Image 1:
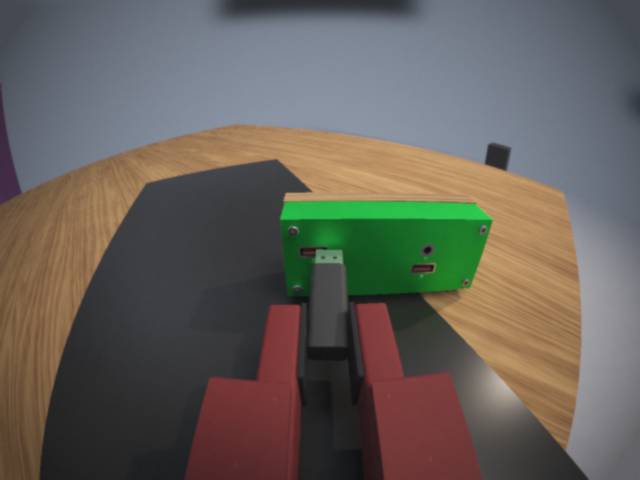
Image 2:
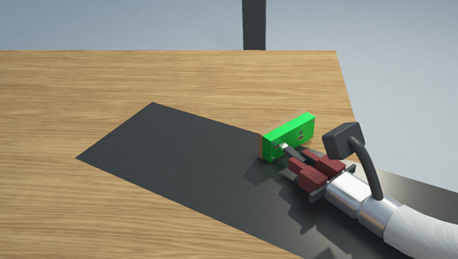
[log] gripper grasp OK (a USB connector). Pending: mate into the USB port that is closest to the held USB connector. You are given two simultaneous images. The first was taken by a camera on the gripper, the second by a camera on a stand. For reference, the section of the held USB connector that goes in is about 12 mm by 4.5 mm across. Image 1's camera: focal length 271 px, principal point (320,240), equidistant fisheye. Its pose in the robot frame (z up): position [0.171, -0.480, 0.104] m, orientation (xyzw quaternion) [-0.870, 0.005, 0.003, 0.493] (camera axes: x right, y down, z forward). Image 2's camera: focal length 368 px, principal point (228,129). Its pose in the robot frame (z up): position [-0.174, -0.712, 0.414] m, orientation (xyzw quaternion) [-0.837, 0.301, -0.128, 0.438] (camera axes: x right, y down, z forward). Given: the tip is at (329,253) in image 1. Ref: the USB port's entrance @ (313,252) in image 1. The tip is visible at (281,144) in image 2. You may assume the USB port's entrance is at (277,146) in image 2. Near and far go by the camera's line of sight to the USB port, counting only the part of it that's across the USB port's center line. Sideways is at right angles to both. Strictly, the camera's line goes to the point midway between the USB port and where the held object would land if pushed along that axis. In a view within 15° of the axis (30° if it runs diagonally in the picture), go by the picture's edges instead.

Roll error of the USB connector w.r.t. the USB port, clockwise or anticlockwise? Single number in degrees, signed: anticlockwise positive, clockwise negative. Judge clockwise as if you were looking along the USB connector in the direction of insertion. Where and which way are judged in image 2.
0
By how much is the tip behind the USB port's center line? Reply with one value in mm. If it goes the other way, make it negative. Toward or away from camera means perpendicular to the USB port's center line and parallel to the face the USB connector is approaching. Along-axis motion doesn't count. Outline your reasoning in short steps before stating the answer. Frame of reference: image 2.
Image 2: tip at (281,144), USB port at (277,146)
Image 1: tip at (329,253), USB port at (313,252)
Let g be the gap along the axis, d the offset away from image 2's camera, and s the offset downward in image 2
s ≈ -5.9 mm
In image 2 it looks 4.1 mm out along the axis: 0.83 g + 0.55 d = 4.1
In image 1 it looks 7.3 mm across the axis (right is positive): 0.7 d - 0.71 s = 7.3
Solving: g = 2.0 mm, d = 4.4 mm
=> 4.4
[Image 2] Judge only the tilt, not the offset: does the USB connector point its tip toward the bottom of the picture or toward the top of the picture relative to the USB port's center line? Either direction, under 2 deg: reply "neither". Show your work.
Tip at (281,144)
30 mm back along its center line: (293,155)
If it were straight, that would be at (294,153)
The difference has a component of 2.1 px toward the bottom of the picture
At about 0.62 px/mm, that's 2.1 / 0.62 = 3.4 mm
Its tail end leans asin(3.4 / 30) = 7° that way, so its tip points toward the top of the picture
=> Up
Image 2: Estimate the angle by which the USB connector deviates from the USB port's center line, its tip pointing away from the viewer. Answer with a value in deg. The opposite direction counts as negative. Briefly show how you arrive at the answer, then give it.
If it were straight, the USB connector would be seen about 57° from end-on
It's seen about 61° from end-on
Its tail end leans 61 - 57 = 4° away from the viewer, so its tip points toward the viewer
=> -4
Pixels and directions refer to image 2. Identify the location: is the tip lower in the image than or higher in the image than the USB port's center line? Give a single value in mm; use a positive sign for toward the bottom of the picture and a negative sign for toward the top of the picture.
-5.9
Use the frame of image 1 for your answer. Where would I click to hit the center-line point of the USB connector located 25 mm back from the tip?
(328,294)
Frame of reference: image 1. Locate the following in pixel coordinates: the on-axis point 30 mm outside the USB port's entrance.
(312,295)
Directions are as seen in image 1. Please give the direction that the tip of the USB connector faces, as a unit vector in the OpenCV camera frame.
[0.03, -0.61, 0.79]
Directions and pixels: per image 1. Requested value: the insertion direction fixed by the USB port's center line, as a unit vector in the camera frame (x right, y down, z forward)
[-0.01, -0.51, 0.86]
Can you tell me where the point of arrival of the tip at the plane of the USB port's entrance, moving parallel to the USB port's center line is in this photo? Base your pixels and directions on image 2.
(280,143)
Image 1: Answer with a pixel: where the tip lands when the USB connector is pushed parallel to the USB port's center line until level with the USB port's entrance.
(328,250)
